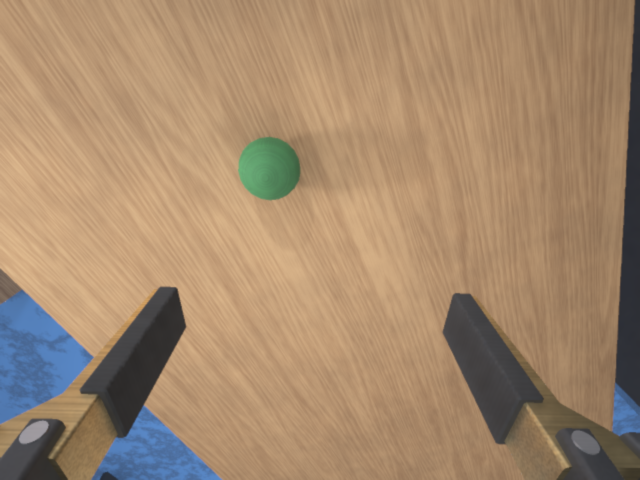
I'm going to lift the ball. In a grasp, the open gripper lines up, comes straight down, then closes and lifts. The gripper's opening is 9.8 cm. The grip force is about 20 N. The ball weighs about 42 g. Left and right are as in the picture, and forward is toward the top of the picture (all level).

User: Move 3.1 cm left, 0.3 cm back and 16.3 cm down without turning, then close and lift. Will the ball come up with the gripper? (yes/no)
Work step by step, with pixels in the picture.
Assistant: Open fingertips: (223, 183) and (339, 186)
Their height above the table: 2.8 cm
Way in: clear.
The fingers overlap it by 2.3 cm from their tips.
Width at the pads: 4.9 cm
Once gripped, the pads press on it about 15° from head-on.
Weight: about 42 g
Center of mass: (269, 169), 1.2 cm horizontally from the middle of where it's gripped
The pads can hold that.
Answer: yes

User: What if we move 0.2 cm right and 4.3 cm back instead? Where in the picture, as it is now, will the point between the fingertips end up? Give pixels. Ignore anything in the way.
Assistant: (319, 387)

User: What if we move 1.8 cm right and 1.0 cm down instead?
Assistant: (359, 292)

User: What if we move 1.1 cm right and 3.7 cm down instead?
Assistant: (338, 259)

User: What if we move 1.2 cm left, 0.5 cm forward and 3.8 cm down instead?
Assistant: (291, 248)

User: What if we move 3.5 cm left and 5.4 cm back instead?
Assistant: (238, 403)

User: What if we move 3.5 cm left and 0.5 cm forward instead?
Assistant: (217, 300)

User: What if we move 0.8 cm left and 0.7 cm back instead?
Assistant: (295, 325)

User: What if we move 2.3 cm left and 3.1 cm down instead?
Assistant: (265, 266)
